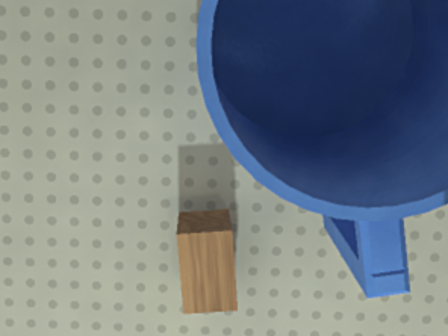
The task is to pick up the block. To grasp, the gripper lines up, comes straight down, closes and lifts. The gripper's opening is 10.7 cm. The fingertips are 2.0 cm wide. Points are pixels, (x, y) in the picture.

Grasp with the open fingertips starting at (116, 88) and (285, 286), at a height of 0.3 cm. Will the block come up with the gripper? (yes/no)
no
